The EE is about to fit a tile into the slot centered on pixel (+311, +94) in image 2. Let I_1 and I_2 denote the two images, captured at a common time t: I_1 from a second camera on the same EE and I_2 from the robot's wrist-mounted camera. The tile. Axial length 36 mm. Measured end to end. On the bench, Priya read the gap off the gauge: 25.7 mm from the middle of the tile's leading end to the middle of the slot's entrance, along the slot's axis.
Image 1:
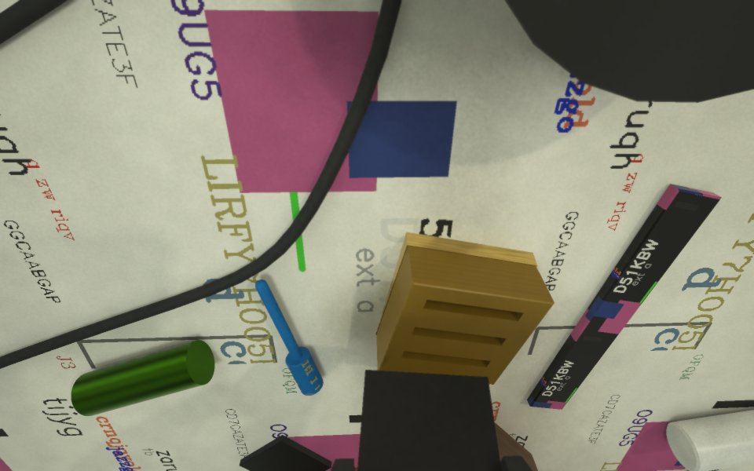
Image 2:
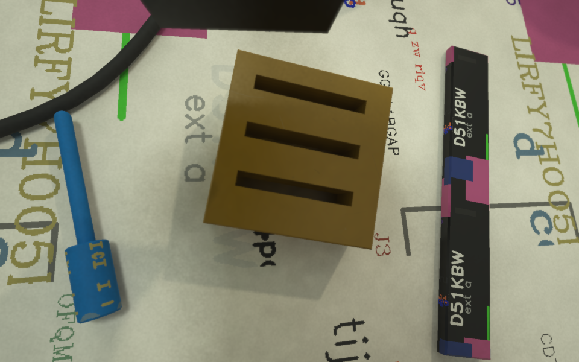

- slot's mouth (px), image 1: [473, 310]
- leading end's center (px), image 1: [425, 375]
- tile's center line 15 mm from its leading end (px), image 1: [427, 435]
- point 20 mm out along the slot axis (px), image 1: [489, 364]
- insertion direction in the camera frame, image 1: [-0.02, -0.62, 0.78]
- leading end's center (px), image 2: [246, 22]
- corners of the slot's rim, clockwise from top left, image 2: [256, 74], [366, 100], [364, 114], [253, 88]
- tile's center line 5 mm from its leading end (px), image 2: [245, 9]
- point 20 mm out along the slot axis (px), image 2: [333, 61]
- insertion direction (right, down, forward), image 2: [-0.17, 0.09, 0.98]
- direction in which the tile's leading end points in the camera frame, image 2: [-0.10, -0.06, 0.99]
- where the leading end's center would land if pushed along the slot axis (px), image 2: [244, 78]
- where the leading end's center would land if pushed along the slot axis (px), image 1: [416, 302]
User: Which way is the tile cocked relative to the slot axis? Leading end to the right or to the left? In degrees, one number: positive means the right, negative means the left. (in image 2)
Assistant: 1
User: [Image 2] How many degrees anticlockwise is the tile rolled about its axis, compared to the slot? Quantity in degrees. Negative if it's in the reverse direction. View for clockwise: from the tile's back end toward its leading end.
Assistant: 11
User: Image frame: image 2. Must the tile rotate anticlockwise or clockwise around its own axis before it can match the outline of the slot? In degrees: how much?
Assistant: clockwise, 11°
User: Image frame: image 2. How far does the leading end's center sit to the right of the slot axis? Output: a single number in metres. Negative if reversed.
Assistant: -0.0196
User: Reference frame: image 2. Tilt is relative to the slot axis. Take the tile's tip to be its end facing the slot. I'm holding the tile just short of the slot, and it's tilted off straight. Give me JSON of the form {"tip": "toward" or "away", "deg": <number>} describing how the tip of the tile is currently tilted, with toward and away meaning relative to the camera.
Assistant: {"tip": "away", "deg": 9}
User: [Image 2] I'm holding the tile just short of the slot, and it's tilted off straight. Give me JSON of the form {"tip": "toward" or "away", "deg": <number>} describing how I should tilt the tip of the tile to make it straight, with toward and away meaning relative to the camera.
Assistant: {"tip": "toward", "deg": 9}
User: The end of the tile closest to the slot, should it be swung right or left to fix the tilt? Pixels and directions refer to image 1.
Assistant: It should be swung left.
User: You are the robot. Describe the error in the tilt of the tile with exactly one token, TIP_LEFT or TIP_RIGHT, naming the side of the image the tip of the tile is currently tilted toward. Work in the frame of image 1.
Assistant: TIP_RIGHT
